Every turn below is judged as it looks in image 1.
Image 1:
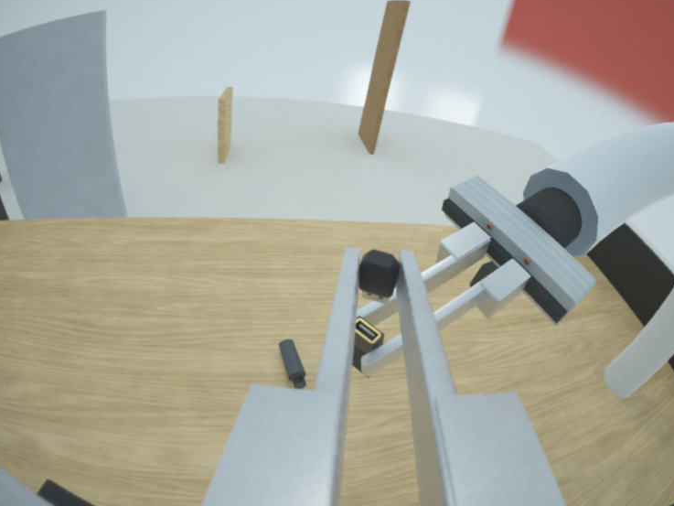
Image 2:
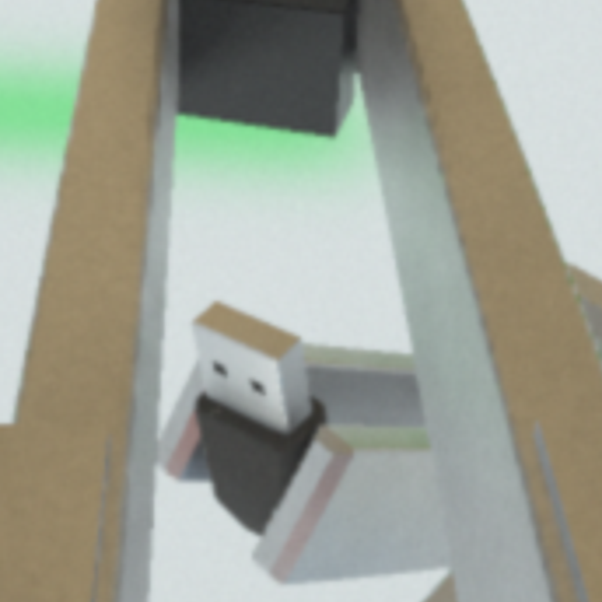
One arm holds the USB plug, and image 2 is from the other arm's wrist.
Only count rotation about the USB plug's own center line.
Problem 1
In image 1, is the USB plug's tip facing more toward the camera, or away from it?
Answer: away
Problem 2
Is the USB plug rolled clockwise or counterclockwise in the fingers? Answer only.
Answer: clockwise
